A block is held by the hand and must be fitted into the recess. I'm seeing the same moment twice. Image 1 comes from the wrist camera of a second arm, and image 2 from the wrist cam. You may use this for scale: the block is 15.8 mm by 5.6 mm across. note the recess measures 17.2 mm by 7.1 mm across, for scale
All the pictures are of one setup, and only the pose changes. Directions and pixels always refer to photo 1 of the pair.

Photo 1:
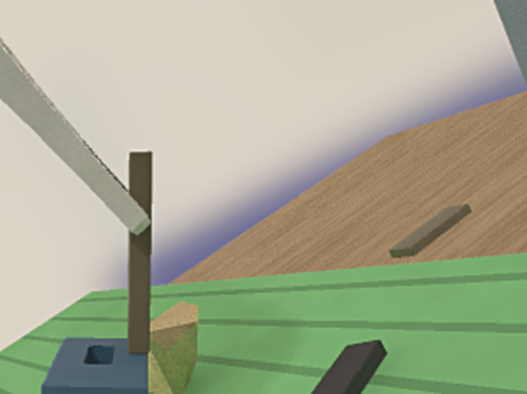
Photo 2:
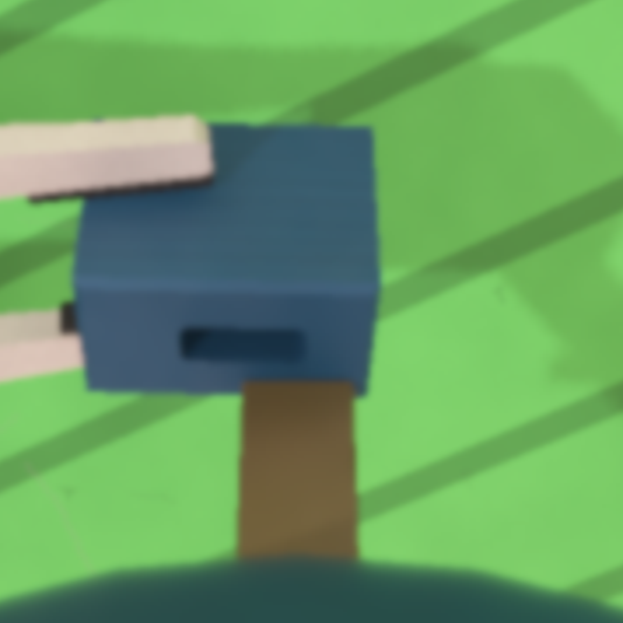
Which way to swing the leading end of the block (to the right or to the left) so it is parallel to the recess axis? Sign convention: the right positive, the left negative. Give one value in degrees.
0
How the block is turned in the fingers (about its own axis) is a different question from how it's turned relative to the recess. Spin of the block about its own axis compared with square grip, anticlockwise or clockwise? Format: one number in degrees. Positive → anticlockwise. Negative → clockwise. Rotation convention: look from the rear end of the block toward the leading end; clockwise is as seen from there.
0
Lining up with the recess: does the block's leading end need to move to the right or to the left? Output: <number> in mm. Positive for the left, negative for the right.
10
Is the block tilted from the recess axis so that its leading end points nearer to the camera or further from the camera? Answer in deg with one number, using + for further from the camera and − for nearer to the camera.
0
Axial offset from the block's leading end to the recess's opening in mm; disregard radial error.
0 mm

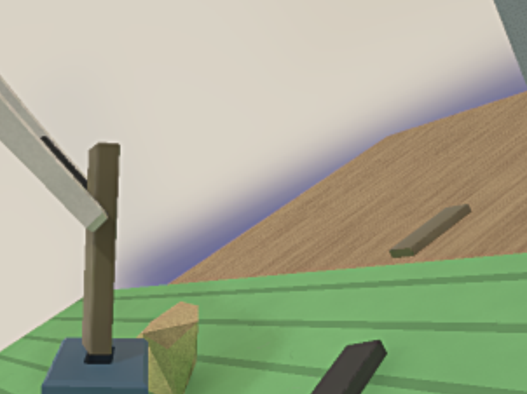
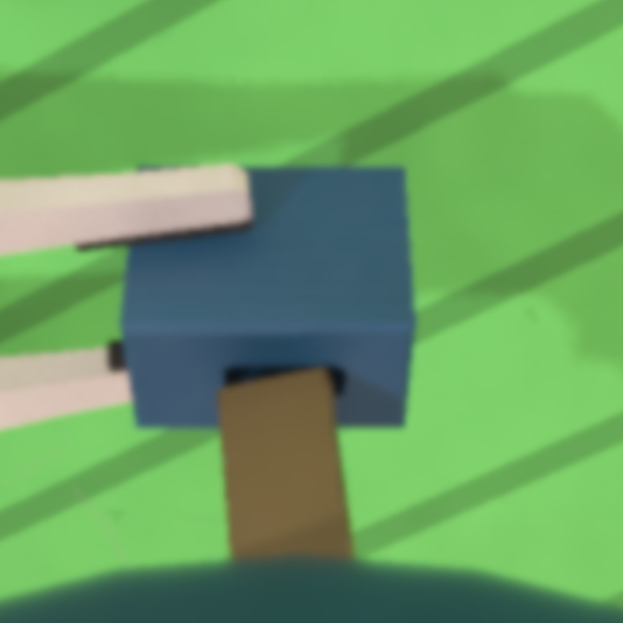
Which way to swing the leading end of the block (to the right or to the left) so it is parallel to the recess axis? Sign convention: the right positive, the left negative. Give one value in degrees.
2
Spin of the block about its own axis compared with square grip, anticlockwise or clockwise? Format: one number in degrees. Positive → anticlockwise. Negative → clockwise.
12
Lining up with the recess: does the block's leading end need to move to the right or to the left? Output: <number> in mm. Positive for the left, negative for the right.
-1
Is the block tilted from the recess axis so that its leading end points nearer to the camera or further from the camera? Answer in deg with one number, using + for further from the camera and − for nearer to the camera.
-5
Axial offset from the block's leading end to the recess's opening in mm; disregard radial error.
2 mm
